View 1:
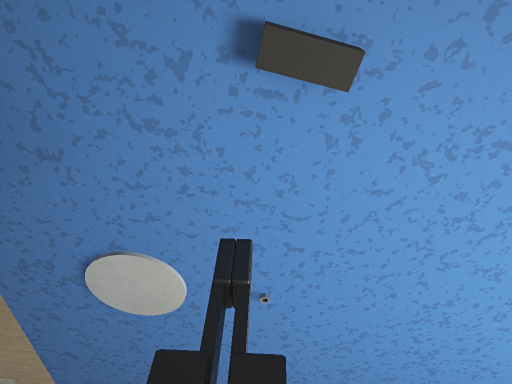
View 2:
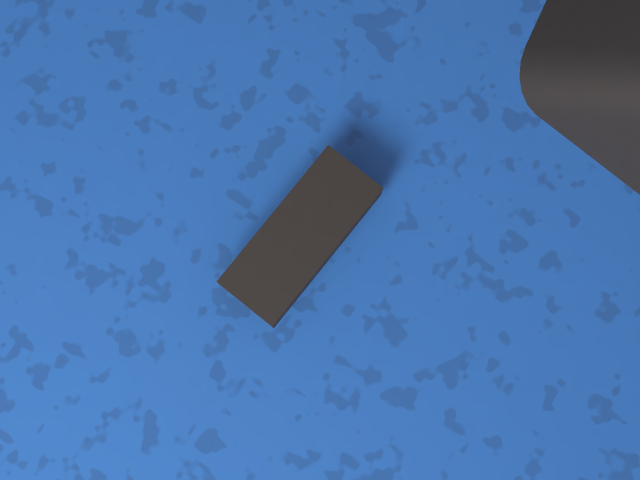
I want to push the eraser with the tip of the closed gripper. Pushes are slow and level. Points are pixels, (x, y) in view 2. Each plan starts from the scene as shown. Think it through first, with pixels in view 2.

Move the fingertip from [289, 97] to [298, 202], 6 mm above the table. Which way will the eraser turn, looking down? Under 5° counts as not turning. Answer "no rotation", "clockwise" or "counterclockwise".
Center of mass: [300, 237]
The line of the push goes through the center of mass.
The fingertip meets that side 46° from head-on, so it slides along it, and the force ends up left of the center of mass.
That turns it clockwise.
Answer: clockwise

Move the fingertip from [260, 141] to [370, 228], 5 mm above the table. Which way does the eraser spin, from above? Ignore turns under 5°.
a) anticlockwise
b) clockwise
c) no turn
Center of mass: [300, 237]
Looking along the push, its line passes 15 mm left of the center of mass.
Pushing on the left turns it clockwise.
Answer: b
